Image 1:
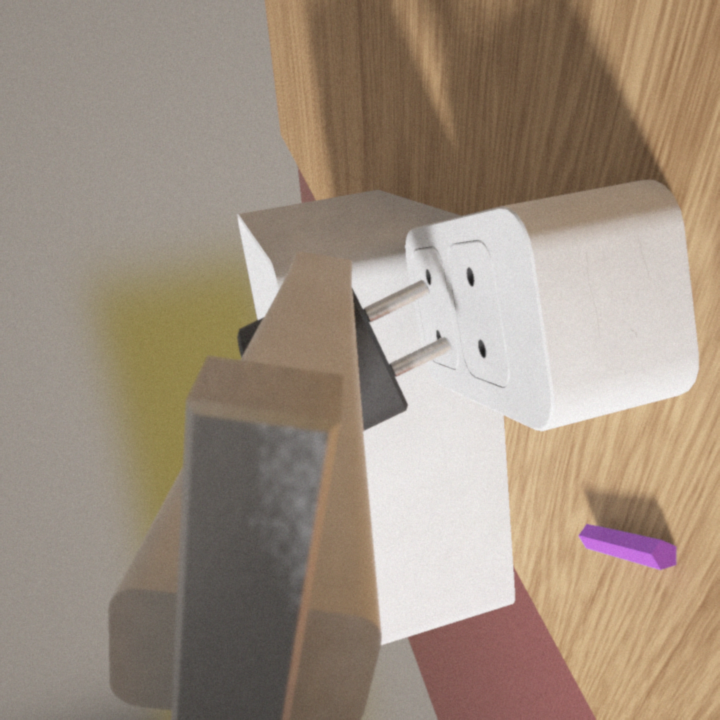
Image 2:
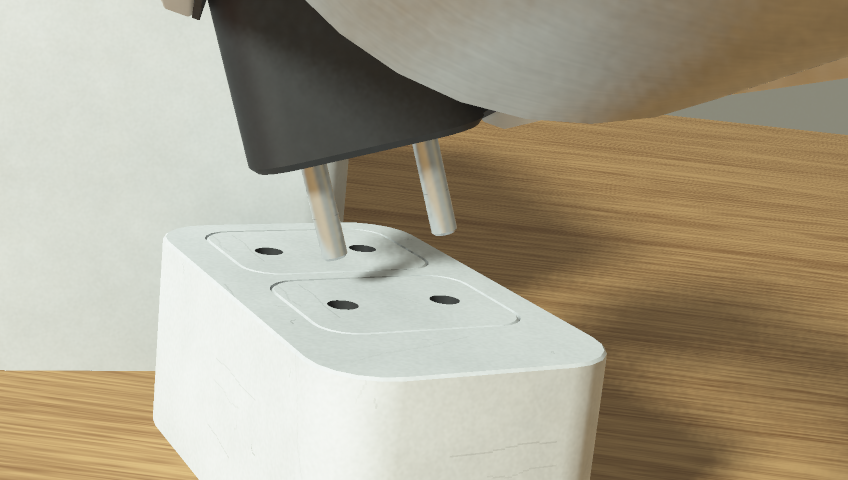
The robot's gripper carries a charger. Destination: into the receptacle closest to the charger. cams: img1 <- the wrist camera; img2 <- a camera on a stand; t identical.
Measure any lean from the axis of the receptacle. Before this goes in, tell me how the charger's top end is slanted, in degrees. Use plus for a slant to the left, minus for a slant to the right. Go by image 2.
+18°

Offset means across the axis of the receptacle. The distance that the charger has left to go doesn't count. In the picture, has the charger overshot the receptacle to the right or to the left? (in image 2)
It has overshot to the left.

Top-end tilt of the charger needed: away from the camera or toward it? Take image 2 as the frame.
The top end needs tilting 2° toward the camera.

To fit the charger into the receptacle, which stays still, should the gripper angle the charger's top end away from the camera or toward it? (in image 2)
Angle the top end 2 degrees toward the camera.

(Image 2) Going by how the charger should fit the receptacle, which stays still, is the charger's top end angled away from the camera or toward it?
The top end is angled 2 degrees away from the camera.

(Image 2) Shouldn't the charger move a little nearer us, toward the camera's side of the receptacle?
Yes
